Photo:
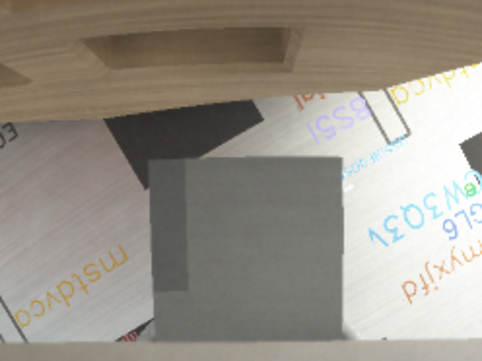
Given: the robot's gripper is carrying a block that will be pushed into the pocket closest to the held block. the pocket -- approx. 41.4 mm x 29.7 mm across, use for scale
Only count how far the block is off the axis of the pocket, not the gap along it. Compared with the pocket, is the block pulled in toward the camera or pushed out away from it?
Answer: Pushed out
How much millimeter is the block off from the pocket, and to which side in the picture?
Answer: 12 mm to the right
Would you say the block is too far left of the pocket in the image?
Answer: No
